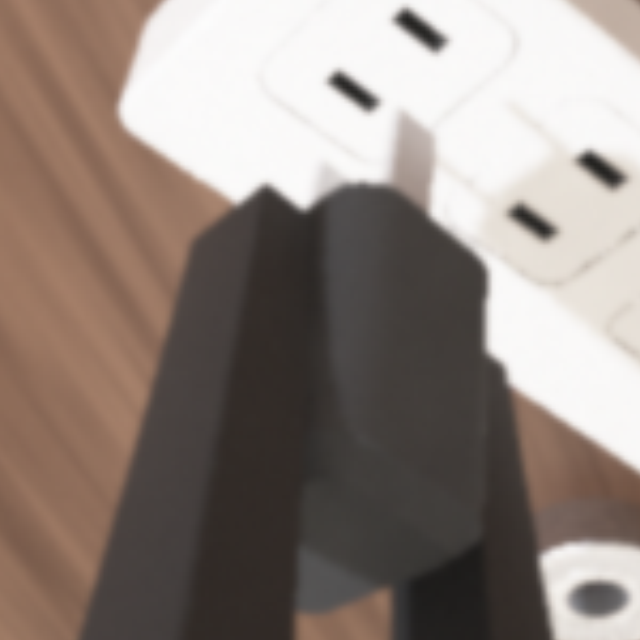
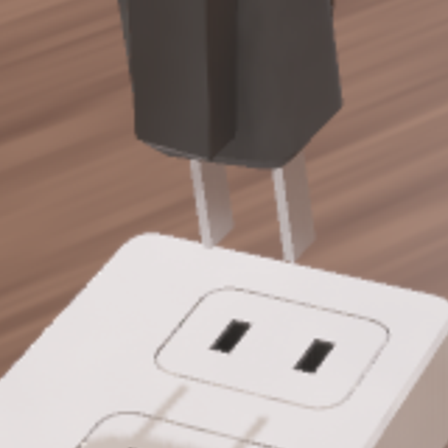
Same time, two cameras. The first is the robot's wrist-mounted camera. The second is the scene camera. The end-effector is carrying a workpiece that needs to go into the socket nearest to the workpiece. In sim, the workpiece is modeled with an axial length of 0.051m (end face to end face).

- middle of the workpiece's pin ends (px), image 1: (375, 147)
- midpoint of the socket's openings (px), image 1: (386, 61)
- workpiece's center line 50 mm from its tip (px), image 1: (321, 541)
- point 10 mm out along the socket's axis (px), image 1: (385, 108)
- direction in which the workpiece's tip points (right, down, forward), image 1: [0.11, -0.62, 0.78]
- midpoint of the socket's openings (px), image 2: (272, 346)
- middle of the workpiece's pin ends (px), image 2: (259, 245)
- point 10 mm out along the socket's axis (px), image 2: (271, 285)
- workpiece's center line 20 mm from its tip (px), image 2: (241, 115)
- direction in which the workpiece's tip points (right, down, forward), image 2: [0.12, 0.92, 0.38]
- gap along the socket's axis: 16 mm
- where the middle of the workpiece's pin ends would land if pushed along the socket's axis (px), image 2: (261, 343)
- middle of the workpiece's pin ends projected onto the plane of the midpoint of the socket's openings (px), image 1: (378, 70)
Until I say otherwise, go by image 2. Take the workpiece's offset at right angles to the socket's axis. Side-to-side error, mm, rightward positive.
-2 mm
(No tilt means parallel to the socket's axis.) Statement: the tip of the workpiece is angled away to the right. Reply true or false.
true
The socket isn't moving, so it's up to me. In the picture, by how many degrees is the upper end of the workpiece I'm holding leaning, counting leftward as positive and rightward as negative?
6°
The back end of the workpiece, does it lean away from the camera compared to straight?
Yes
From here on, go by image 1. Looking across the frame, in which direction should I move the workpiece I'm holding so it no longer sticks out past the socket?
To the right.
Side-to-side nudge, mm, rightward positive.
1 mm
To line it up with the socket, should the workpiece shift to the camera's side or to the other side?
the camera's side
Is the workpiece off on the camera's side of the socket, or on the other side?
the other side
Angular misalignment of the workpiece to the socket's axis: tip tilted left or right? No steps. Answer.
right
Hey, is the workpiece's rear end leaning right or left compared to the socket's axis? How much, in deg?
left, 4°
